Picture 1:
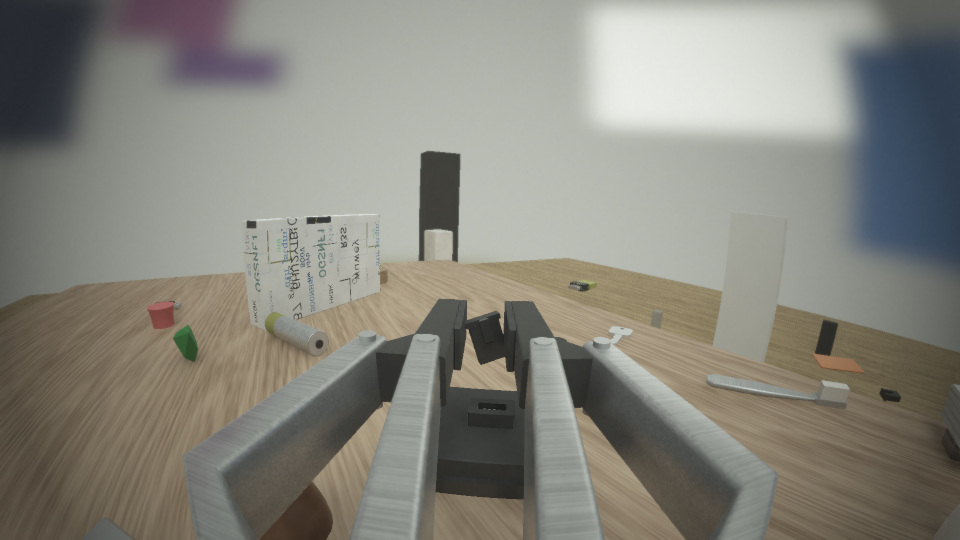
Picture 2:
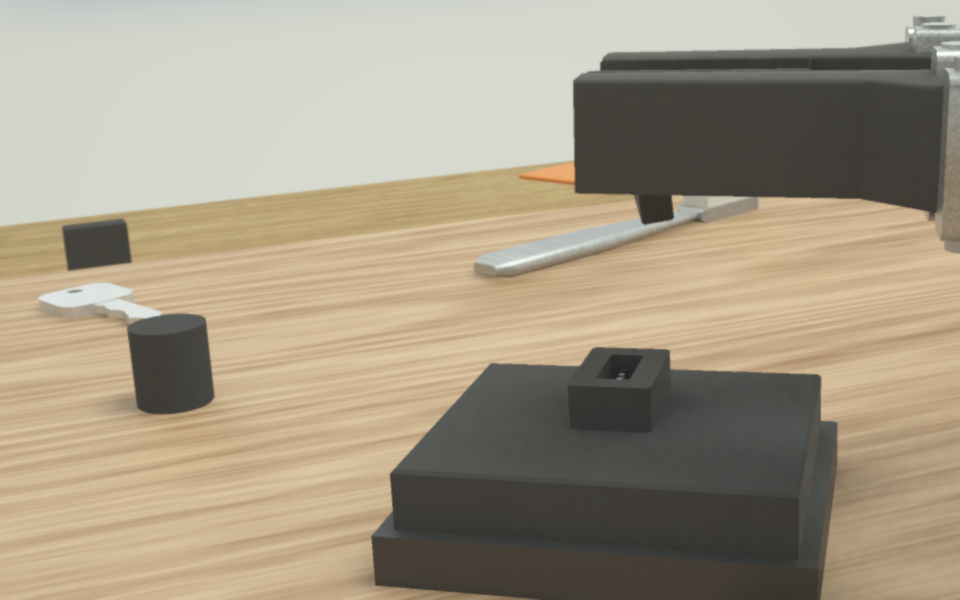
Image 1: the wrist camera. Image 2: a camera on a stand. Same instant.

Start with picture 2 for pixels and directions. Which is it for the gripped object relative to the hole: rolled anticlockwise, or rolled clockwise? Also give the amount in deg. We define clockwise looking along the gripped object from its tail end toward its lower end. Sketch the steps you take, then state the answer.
Across its lower end, its midline runs from (636, 207) to (668, 202)
Matched to the hole, that would run from (636, 205) to (668, 204)
So it's rolled about 17° anticlockwise
Final answer: Anticlockwise, 17 deg
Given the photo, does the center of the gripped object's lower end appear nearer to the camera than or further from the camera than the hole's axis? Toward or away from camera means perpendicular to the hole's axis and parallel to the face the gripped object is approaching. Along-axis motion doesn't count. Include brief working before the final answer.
Picture 2: lower end at (652, 205), hole at (620, 366)
Picture 1: lower end at (493, 358), hole at (492, 406)
Let g be the gap along the axis, d the offset away from picture 2's camera, and s the offset to the right in picture 2
s ≈ 5.3 mm
In picture 2 it looks 22.4 mm out along the axis: 0.95 g + 0.31 d = 22.4
In picture 1 it looks -0.3 mm across the axis (right is positive): 0.99 d + 0.15 s = -0.3
Solving: g = 23.9 mm, d = -1.1 mm
Final answer: Nearer
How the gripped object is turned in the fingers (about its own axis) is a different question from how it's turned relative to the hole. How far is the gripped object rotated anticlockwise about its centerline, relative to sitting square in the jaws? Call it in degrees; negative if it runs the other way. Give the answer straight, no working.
12
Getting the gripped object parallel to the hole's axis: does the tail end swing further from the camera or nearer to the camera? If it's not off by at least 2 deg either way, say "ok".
Further
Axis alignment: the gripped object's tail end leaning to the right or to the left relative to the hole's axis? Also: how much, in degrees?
Left, 5 deg
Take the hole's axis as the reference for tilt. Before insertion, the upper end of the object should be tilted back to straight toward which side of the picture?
Right
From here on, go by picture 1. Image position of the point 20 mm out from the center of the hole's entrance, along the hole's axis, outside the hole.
(494, 362)
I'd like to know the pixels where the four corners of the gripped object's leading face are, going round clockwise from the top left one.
(478, 361), (506, 352), (509, 355), (480, 365)
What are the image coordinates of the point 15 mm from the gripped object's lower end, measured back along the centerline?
(482, 320)
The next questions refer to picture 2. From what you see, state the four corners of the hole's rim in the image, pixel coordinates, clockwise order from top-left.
(611, 354), (643, 355), (629, 379), (595, 378)
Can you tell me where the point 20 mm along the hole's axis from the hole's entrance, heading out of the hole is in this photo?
(615, 232)
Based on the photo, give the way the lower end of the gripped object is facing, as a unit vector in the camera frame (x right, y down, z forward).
[0.17, 0.84, 0.52]
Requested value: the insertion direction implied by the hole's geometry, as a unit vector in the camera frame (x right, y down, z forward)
[0.06, 0.96, 0.26]
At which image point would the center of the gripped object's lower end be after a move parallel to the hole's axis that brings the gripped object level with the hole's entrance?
(657, 368)
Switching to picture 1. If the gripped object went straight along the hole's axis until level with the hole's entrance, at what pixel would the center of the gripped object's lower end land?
(490, 413)
